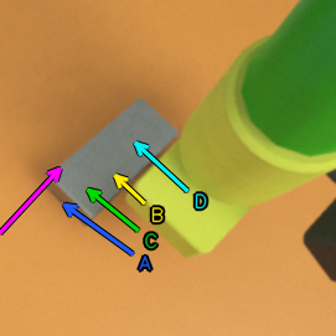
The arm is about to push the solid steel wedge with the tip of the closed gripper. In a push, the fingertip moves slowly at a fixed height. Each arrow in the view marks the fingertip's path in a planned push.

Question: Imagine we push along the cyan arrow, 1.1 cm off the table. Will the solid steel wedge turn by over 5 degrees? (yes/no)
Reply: yes
